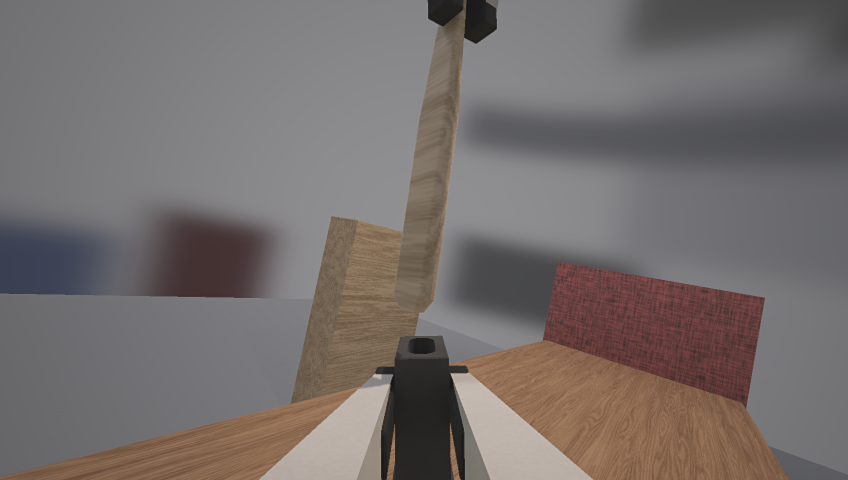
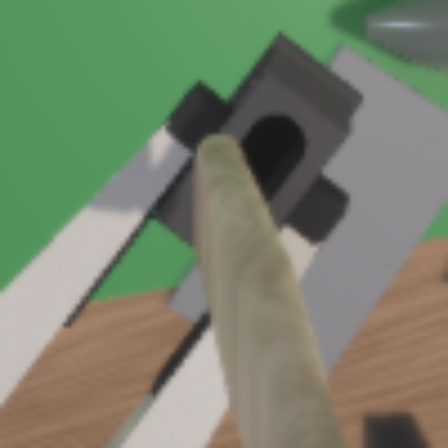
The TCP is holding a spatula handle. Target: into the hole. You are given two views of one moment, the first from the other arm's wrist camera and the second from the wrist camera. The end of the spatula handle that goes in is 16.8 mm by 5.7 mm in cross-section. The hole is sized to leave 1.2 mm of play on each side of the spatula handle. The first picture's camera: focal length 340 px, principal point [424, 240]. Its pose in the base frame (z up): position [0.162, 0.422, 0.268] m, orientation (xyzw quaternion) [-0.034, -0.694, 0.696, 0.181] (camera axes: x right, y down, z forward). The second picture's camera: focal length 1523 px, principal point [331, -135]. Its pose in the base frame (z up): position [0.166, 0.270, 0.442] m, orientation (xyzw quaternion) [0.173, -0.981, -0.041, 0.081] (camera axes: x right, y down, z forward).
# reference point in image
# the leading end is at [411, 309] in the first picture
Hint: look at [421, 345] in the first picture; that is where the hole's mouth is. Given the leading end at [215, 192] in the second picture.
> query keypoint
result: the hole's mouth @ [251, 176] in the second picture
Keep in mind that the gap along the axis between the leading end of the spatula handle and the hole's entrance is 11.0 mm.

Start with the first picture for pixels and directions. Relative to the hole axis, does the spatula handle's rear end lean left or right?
right
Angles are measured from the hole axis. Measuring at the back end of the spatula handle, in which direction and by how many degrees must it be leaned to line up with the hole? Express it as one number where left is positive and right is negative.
+9°
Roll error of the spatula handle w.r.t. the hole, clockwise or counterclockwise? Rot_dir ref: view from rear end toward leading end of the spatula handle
counterclockwise
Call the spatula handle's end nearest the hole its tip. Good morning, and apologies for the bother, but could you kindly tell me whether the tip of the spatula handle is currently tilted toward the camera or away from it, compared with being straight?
Toward
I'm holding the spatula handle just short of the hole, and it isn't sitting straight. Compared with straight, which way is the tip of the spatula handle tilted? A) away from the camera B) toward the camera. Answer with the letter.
B
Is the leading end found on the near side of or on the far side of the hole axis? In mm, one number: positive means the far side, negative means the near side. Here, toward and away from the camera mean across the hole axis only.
-2.6
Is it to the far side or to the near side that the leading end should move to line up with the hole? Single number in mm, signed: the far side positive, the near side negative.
+2.6
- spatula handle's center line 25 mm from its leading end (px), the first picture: [422, 227]
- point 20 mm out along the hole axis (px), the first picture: [420, 278]
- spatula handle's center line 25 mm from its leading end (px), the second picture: [230, 240]
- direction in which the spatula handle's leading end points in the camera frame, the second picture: [-0.14, 0.00, 0.99]
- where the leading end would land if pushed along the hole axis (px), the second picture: [222, 178]
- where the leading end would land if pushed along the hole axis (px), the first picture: [411, 347]
